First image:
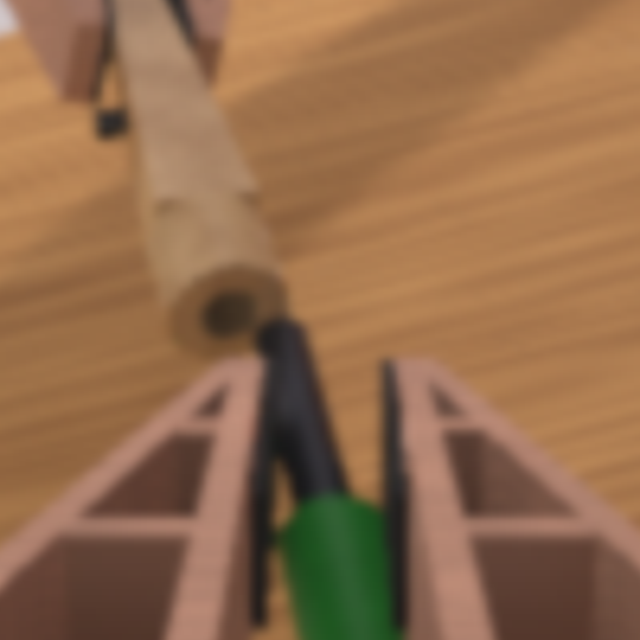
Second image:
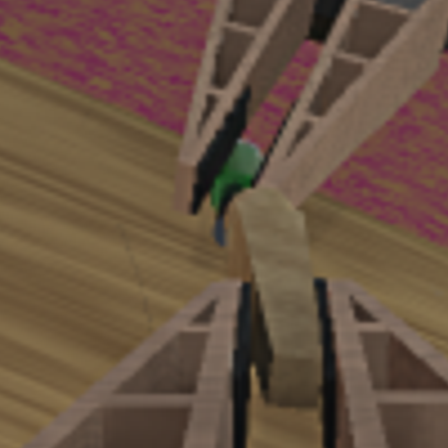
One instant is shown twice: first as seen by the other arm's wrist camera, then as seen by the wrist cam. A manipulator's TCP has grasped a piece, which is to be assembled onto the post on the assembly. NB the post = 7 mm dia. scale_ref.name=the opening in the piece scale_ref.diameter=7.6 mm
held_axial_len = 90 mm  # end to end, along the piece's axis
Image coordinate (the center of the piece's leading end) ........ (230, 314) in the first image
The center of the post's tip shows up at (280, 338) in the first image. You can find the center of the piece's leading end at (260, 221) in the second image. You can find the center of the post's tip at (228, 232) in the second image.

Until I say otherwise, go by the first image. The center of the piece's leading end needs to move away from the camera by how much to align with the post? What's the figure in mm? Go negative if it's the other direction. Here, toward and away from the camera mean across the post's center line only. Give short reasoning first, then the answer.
The first image: leading end at (230, 314), post at (280, 338)
The second image: leading end at (260, 221), post at (228, 232)
Let g be the gap along the axis, d the offset away from the first image's camera, and s the offset to the right in the first image
s ≈ -5.3 mm
In the first image it looks 4.3 mm out along the axis: 0.65 g - 0.76 d - 0.02 s = 4.3
In the second image it looks -3.4 mm out along the axis: 0.27 g + 0.94 d - 0.21 s = -3.4
Solving: g = 0.6 mm, d = -5.0 mm
So: 5.0
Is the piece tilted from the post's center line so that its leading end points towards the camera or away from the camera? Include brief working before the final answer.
Leading end at (230, 314)
50 mm back along its center line: (159, 99)
If it were straight, that would be at (183, 101)
The difference has a component of 8.7 px towards the camera
At about 5.82 px/mm, that's 8.7 / 5.82 = 1.5 mm
Its tail end leans asin(1.5 / 50) = 2° that way, so its leading end points away from the camera
So: away
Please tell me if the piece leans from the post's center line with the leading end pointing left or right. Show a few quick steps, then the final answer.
Leading end at (230, 314)
50 mm back along its center line: (159, 99)
If it were straight, that would be at (183, 101)
The difference has a component of 22.4 px left
At about 6.87 px/mm, that's 22.4 / 6.87 = 3.3 mm
Its tail end leans asin(3.3 / 50) = 4° that way, so its leading end points right
So: right
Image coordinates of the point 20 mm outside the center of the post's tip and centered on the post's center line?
(256, 243)
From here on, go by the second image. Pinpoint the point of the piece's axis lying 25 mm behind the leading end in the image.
(267, 253)
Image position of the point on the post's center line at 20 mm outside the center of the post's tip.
(224, 258)
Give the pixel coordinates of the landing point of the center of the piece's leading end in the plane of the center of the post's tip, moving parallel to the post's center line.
(260, 220)
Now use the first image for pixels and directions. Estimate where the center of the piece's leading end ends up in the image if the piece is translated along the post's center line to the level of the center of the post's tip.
(231, 318)
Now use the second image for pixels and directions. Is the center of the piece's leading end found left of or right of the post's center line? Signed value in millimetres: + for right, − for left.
6.4
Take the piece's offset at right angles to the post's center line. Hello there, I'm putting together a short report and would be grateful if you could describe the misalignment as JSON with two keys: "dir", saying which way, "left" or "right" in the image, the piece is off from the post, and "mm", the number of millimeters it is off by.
{"dir": "right", "mm": 6.4}
